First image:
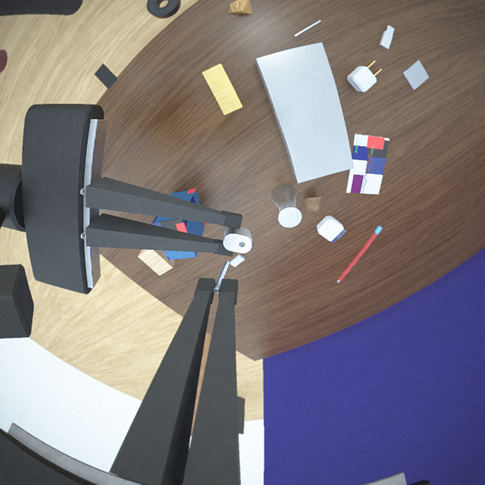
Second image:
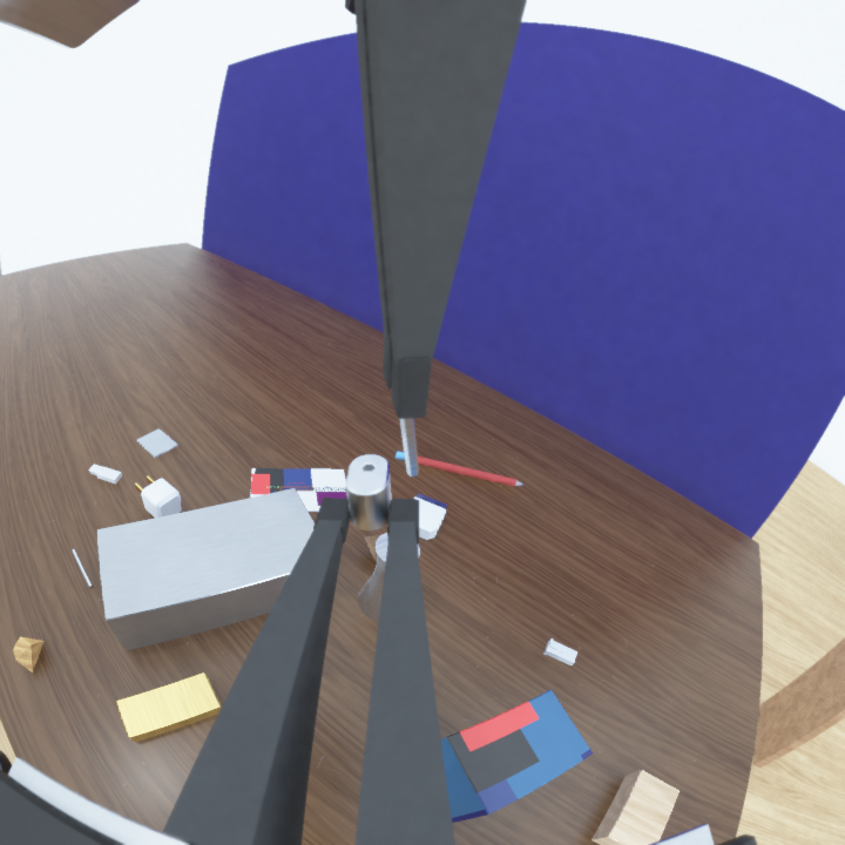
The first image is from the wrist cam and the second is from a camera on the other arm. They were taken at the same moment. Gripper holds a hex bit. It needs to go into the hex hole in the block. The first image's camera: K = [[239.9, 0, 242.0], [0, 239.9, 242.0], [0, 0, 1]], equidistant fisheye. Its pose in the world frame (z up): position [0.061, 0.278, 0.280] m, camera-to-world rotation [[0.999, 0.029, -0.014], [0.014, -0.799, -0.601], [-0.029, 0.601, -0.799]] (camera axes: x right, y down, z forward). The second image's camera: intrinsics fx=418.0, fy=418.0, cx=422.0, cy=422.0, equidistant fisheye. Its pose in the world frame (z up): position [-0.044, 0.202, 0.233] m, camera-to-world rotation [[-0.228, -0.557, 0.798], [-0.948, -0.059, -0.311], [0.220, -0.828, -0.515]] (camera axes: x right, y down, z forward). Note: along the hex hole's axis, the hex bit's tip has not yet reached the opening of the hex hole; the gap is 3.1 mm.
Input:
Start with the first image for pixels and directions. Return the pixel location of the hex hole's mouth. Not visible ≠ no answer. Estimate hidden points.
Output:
(242, 245)

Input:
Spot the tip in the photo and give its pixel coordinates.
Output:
(227, 263)

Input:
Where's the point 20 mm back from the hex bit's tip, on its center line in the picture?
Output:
(222, 275)

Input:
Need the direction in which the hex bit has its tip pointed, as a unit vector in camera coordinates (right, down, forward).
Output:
[0.11, -0.32, 0.94]

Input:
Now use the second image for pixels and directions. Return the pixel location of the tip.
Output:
(413, 472)

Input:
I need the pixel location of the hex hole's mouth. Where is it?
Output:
(368, 466)

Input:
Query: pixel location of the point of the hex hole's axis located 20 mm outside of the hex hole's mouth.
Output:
(363, 413)

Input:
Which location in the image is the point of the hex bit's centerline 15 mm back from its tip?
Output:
(408, 436)

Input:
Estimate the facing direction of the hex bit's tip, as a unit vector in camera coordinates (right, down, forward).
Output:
[0.07, 0.75, 0.66]

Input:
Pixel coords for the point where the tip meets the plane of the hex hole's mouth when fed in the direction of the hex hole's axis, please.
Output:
(413, 480)

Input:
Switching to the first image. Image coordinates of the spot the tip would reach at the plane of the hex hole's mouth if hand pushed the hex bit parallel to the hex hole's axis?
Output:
(227, 260)

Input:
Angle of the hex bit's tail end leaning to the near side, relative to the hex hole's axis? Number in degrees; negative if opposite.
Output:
+6

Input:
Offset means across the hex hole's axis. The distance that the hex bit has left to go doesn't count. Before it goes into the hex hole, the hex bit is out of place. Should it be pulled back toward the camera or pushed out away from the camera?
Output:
Pulled back

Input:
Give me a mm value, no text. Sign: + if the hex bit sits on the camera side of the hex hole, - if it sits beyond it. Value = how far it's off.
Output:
-12.6

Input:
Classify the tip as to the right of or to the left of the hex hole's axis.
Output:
left

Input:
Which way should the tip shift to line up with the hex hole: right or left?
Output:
right

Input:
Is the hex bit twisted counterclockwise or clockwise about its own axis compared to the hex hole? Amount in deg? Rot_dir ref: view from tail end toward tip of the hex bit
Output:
Hard to tell from this view: somewhere between 4° clockwise and 35° counterclockwise. I'd look again from closer, or from another side.
